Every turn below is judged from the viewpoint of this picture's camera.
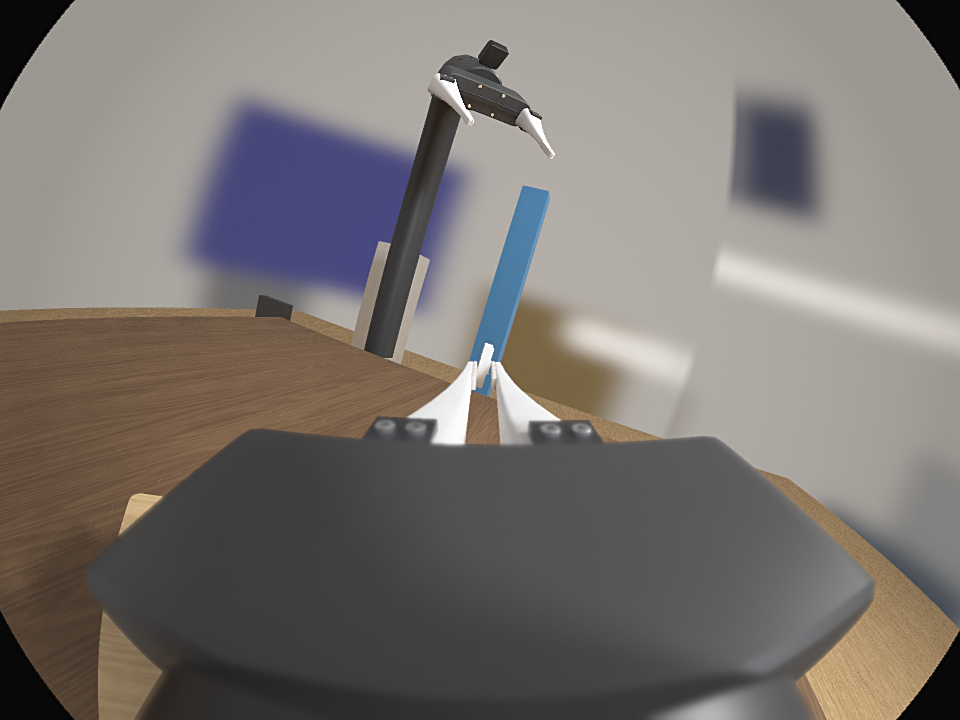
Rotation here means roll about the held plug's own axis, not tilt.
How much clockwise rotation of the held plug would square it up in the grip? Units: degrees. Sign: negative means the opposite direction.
-16
